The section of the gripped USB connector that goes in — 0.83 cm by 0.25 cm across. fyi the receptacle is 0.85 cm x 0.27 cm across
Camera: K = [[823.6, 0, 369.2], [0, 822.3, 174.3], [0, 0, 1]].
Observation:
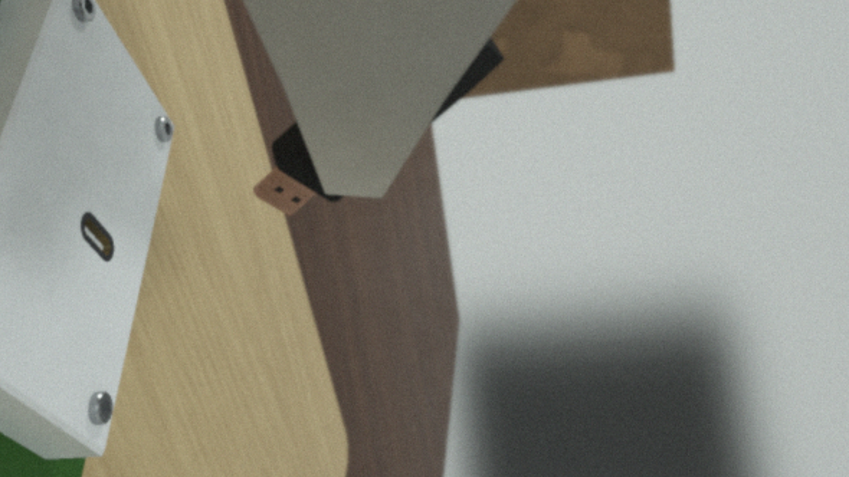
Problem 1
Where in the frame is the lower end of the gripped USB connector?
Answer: (271, 202)
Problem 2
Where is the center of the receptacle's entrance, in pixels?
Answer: (97, 237)
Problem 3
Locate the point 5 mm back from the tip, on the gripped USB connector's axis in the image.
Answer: (294, 182)
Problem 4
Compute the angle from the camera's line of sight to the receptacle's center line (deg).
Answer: 61 degrees
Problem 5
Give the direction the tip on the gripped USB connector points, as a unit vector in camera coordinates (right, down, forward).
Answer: [-0.72, 0.60, 0.33]
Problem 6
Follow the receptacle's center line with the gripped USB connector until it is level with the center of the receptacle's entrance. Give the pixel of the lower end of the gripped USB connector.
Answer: (102, 220)
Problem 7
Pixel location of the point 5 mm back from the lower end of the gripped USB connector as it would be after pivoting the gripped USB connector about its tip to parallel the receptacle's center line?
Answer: (302, 198)
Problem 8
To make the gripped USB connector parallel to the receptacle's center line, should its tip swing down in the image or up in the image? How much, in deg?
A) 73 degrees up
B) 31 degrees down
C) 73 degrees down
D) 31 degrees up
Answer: D
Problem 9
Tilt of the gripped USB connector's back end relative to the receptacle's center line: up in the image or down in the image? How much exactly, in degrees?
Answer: up, 31 degrees
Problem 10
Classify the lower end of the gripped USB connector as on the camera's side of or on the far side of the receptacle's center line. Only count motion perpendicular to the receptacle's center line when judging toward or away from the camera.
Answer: far side
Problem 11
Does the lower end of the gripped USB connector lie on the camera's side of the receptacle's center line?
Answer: no
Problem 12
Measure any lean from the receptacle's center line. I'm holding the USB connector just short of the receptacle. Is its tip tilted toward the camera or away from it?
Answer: Away from the camera.
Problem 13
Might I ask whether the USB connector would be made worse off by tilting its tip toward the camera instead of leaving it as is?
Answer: No
